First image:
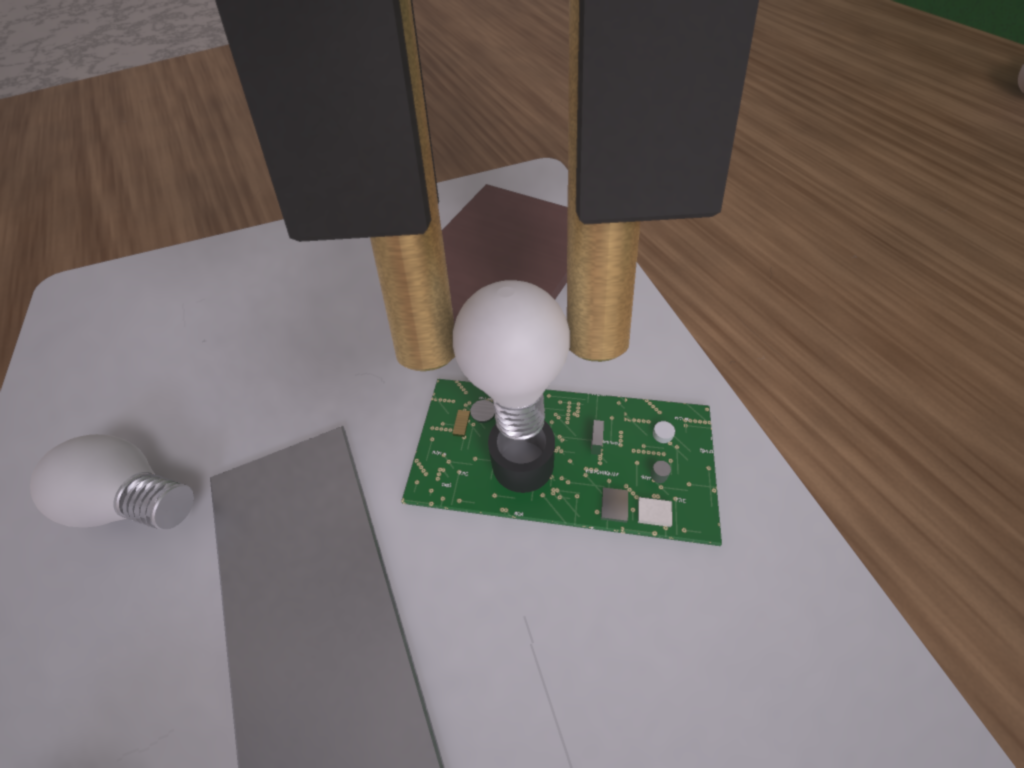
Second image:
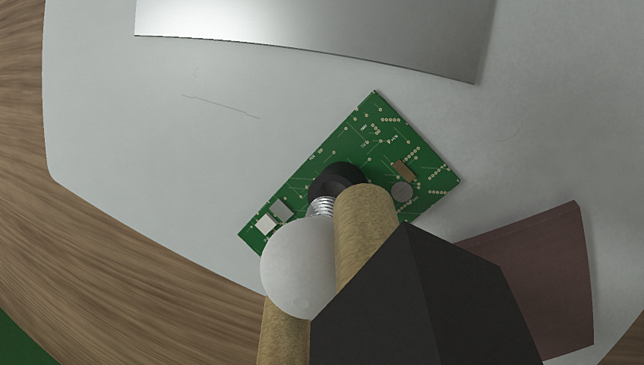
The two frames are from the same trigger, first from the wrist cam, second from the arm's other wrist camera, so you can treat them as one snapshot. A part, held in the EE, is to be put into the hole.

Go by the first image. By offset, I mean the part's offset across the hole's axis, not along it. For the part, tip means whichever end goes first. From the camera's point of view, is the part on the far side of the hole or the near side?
The far side

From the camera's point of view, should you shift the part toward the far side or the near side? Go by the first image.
The near side

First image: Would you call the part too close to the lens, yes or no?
No

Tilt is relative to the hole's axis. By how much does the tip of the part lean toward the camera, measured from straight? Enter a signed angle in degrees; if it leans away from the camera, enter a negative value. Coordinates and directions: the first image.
9°

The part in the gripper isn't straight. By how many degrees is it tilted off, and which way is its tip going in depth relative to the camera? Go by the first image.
9°, tip toward the camera

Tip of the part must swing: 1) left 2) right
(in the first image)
1

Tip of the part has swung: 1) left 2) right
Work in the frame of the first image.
2
